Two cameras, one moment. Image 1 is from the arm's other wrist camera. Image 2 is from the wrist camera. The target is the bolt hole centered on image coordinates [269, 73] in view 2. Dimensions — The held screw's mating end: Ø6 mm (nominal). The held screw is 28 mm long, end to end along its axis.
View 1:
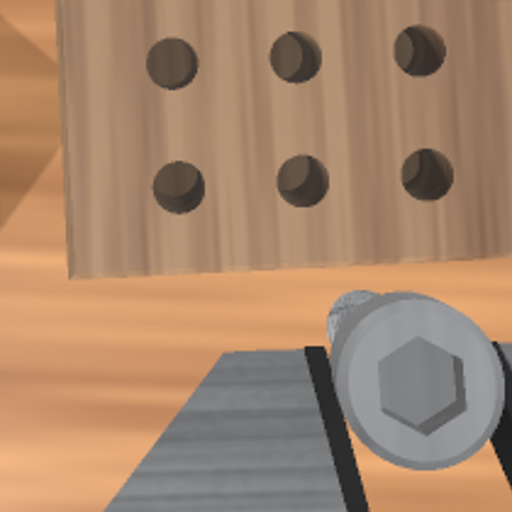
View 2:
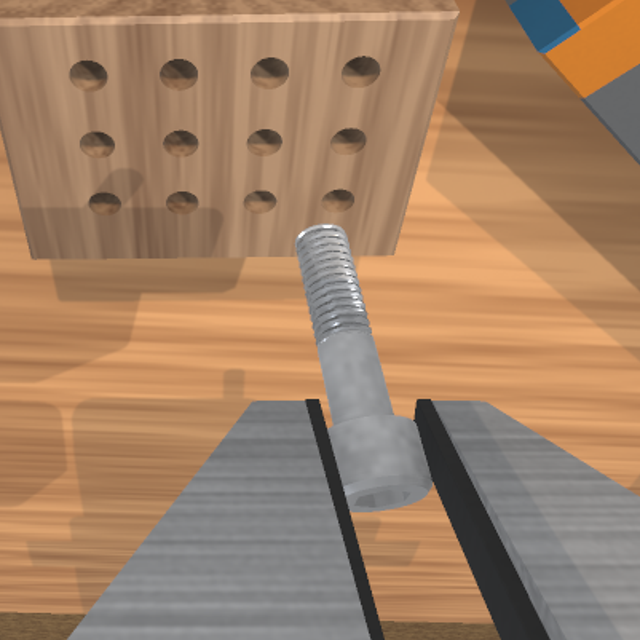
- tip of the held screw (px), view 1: (362, 326)
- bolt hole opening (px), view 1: (303, 181)
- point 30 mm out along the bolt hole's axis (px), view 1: (352, 221)
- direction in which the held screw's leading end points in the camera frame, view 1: [0.10, 0.17, 0.98]
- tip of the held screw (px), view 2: (320, 237)
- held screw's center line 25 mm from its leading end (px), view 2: (373, 461)
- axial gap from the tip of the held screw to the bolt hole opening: 41.5 mm
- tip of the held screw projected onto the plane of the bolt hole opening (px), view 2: (283, 38)
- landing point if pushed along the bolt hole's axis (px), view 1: (291, 237)

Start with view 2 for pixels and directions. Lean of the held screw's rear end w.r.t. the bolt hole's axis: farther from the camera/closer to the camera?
farther

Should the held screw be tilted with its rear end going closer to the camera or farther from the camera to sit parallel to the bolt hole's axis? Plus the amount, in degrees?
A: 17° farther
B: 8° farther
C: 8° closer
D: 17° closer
C

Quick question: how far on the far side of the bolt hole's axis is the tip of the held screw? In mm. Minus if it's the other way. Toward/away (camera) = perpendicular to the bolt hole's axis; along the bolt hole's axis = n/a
-6.0

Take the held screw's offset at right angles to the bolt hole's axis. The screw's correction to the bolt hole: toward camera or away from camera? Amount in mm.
Away from camera, 6.0 mm.

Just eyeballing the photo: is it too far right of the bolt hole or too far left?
It's too far right.

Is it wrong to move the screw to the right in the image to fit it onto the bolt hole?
Yes

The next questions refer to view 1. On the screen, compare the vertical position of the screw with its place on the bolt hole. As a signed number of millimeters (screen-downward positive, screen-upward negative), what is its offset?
+6.6 mm

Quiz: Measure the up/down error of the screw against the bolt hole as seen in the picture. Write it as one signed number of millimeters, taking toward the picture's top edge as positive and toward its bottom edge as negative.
-6.6 mm
